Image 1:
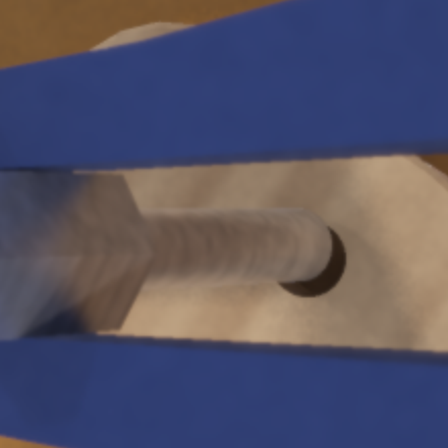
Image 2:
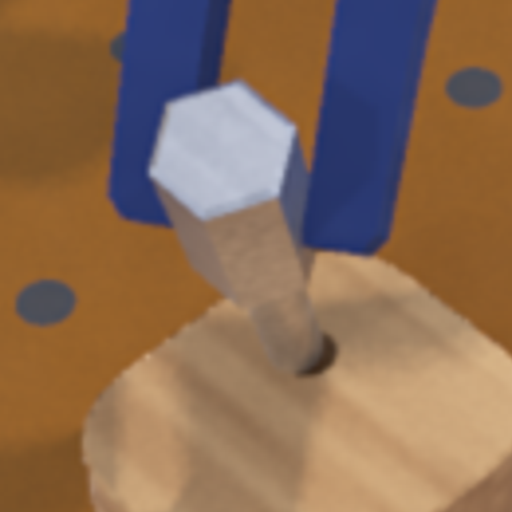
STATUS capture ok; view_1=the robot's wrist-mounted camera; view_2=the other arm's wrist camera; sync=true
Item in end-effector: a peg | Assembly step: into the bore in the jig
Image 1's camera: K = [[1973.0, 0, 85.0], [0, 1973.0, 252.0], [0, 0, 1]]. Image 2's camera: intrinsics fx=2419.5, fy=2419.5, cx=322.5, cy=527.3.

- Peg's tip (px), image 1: [300, 245]
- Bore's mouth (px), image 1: [307, 258]
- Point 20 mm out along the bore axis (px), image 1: [253, 259]
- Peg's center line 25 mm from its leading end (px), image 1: [62, 251]
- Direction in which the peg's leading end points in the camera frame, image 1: [0.60, -0.02, 0.80]
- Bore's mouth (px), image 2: [306, 352]
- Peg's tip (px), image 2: [294, 345]
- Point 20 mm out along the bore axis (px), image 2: [294, 178]
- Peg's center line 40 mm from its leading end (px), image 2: [223, 153]
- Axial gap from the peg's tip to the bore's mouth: 1 mm
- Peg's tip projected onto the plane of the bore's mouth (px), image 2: [295, 353]
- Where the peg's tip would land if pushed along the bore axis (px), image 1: [302, 245]
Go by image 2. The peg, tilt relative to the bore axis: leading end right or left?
Right
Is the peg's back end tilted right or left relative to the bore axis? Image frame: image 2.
Left
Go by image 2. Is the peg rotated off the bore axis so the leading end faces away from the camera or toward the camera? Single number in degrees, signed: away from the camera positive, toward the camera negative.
21.4
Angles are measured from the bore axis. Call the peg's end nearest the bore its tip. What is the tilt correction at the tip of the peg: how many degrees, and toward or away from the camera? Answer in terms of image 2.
21.4° toward the camera
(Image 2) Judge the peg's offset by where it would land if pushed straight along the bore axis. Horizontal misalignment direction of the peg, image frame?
left
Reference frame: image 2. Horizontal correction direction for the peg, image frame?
right
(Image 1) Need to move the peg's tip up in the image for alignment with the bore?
No
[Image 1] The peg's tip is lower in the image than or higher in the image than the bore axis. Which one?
Higher
